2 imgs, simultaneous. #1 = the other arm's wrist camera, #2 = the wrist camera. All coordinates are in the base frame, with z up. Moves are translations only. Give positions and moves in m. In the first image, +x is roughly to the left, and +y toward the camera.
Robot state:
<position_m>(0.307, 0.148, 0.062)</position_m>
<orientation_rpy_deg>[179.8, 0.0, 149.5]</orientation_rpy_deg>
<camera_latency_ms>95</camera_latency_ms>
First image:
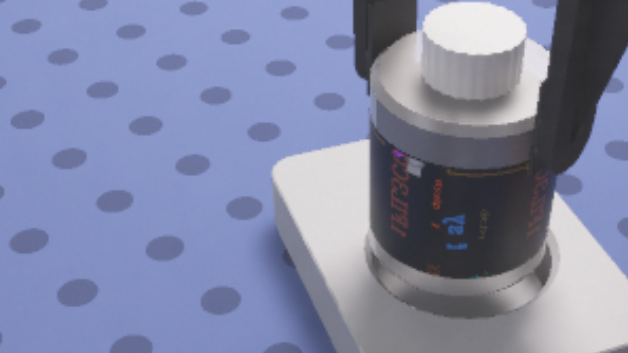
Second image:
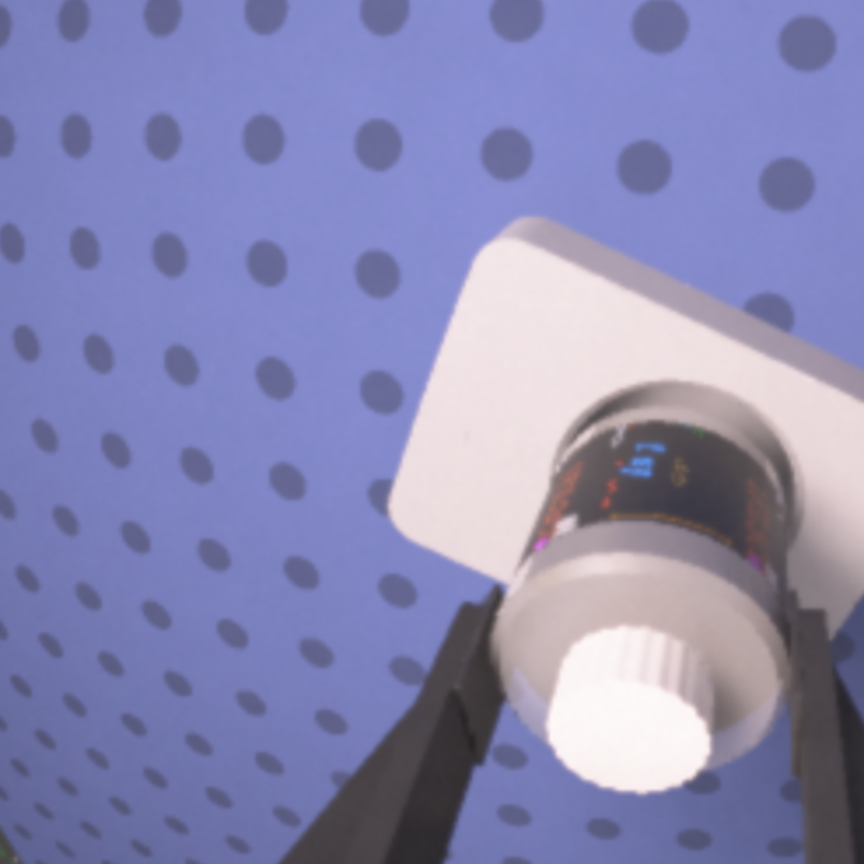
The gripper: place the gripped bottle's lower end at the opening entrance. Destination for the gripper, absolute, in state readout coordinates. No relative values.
(0.305, 0.148, 0.059)
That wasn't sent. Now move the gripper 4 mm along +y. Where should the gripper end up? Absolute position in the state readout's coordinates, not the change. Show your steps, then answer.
Now at (0.307, 0.148, 0.062)
Move by (0.000, 0.004, 0.000)
x: 0.307 + 0.000 = 0.307
y: 0.148 + 0.004 = 0.152
z: 0.062 + 0.000 = 0.062
Answer: (0.307, 0.152, 0.062)
